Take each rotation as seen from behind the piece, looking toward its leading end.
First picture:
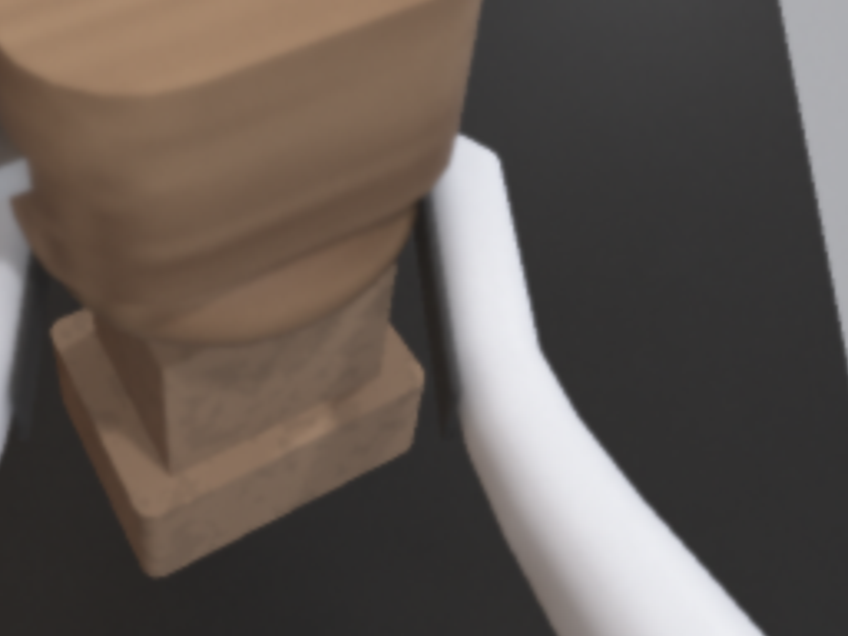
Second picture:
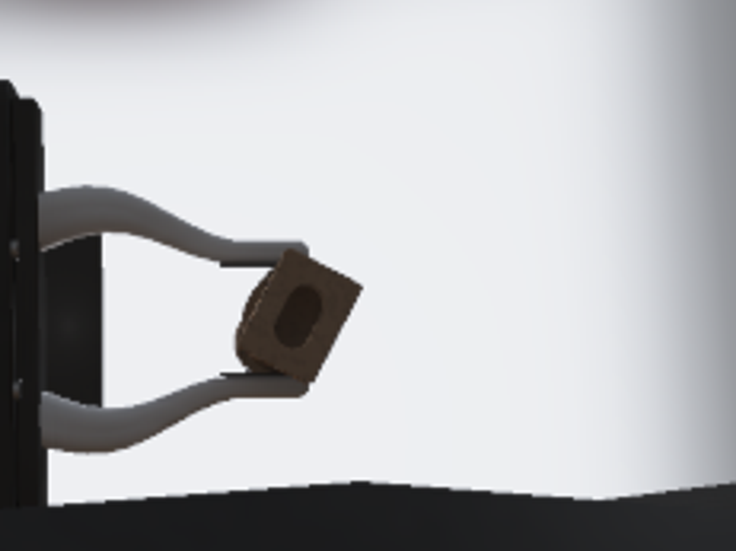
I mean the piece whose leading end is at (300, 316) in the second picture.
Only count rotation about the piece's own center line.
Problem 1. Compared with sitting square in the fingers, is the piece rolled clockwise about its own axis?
No

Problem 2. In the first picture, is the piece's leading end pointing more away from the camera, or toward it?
Away
